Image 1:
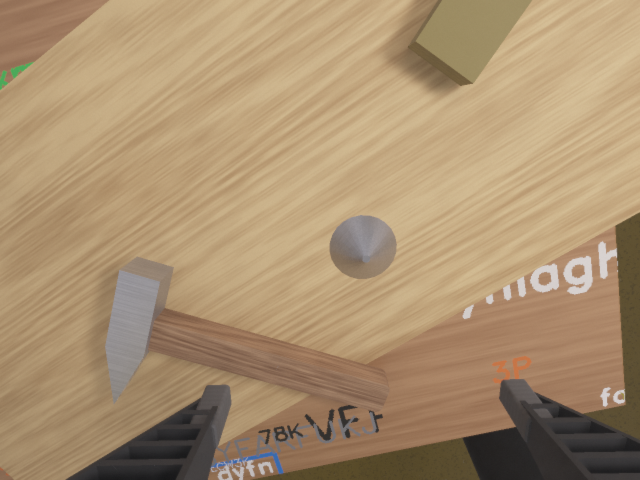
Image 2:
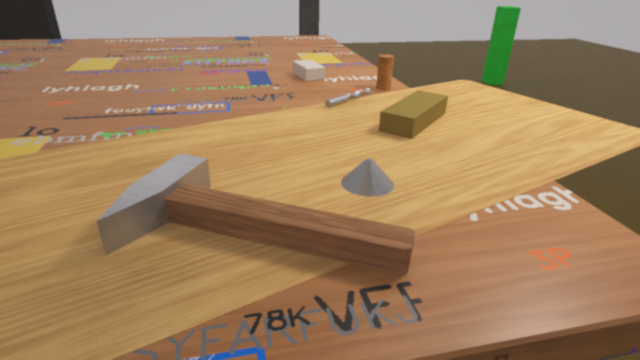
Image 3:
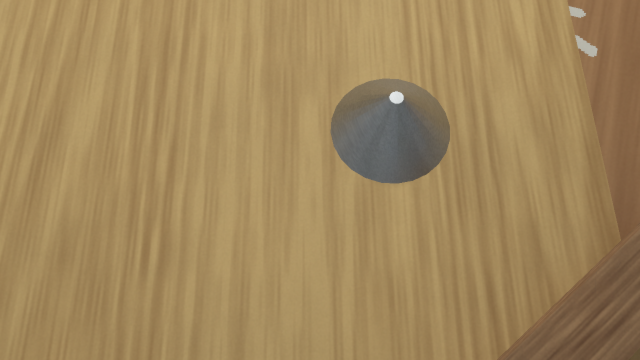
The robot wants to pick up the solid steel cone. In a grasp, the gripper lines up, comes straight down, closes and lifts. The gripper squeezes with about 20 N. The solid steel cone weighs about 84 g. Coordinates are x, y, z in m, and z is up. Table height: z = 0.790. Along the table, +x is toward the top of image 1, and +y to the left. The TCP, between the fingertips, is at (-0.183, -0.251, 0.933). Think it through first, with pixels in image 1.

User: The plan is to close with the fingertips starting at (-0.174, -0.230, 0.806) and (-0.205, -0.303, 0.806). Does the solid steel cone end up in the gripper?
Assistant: Open fingertips: (308, 239) and (431, 288)
Their height above the table: 0.016 m
Way in: clear.
The fingers overlap it by 0.005 m from their tips.
They meet a corner or a slope.
That's too steep for friction to hold.
Answer: No
